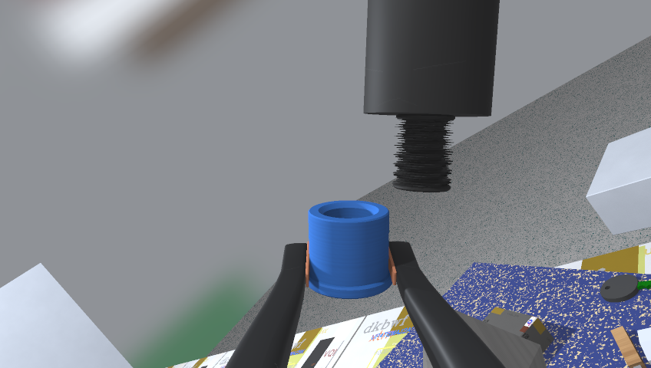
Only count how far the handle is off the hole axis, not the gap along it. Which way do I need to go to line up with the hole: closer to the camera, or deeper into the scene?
Deeper into the scene.
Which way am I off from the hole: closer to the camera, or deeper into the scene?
Closer to the camera.
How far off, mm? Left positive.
-21 mm
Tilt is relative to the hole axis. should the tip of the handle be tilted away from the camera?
yes
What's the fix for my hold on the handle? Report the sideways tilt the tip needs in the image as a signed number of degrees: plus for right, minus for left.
2°
